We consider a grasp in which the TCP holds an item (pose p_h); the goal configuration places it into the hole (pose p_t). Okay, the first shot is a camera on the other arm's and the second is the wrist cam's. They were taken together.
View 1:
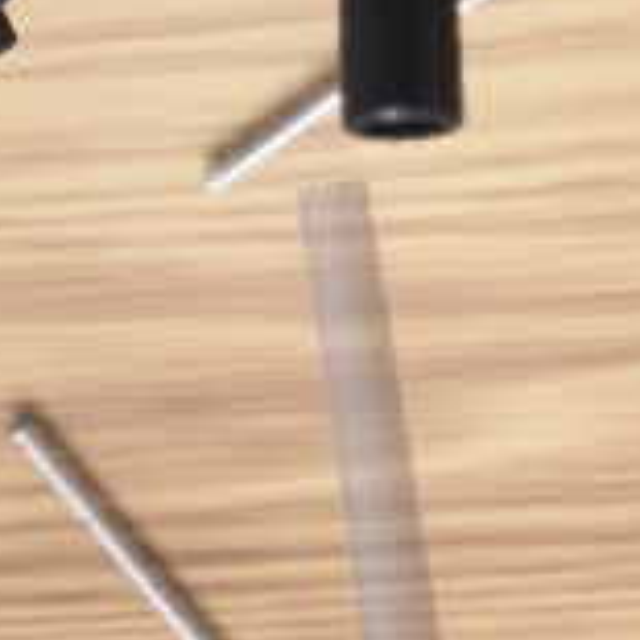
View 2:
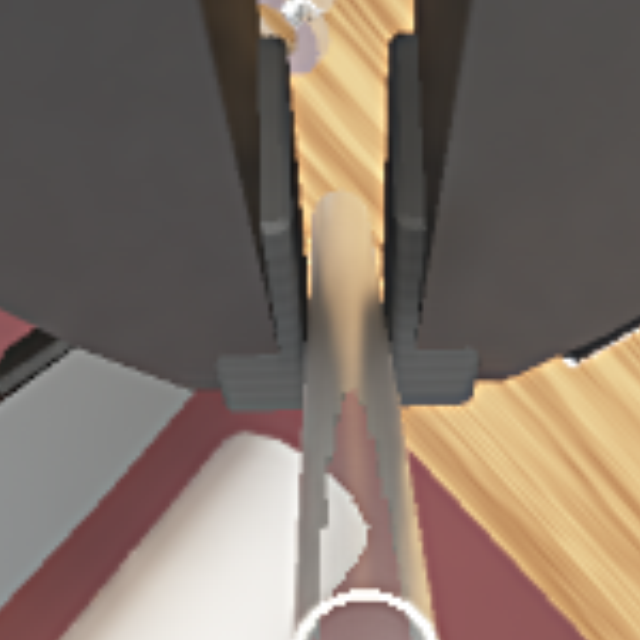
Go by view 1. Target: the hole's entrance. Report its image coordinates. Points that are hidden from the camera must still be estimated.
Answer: [402, 129]
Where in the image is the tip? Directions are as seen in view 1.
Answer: [331, 187]
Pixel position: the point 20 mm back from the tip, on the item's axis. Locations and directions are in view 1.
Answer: [373, 454]
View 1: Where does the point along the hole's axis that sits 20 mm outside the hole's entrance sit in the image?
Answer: [411, 424]
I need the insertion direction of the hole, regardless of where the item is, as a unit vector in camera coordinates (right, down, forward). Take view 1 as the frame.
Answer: [-0.03, -0.94, 0.35]
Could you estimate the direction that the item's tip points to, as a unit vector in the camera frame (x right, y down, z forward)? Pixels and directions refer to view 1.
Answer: [-0.17, -0.95, 0.26]
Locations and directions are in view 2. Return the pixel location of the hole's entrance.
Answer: [202, 238]
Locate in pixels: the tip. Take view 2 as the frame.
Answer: [340, 219]
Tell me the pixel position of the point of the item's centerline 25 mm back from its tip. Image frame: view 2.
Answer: [343, 265]
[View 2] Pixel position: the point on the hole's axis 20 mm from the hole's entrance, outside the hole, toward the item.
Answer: [187, 312]
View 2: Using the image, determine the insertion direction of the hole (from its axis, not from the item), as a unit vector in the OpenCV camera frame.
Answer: [-0.03, -0.40, 0.91]
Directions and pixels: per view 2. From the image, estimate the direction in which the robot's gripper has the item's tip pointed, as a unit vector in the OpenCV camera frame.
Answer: [-0.03, -0.25, 0.97]
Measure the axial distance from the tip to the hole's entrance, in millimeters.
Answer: 2
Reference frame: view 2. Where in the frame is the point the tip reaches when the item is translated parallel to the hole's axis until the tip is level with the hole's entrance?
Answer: [340, 214]
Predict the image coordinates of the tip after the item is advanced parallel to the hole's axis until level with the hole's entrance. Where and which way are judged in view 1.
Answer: [331, 166]
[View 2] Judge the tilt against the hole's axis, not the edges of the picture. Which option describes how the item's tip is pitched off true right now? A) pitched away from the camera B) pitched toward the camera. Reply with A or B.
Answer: A
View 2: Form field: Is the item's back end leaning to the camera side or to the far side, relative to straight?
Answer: The back end leans 10° to the camera side.
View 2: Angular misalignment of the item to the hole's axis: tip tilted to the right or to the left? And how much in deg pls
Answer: 1 deg right
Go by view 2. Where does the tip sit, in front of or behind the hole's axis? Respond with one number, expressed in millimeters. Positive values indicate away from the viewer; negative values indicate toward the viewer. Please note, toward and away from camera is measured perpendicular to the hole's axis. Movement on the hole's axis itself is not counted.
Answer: -4
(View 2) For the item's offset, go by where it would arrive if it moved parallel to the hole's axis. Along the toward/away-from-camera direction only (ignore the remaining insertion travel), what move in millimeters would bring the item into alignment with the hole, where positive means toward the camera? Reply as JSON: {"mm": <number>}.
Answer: {"mm": -4}
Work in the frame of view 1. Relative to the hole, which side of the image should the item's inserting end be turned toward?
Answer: Right
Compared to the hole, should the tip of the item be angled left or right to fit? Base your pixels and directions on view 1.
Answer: Right.
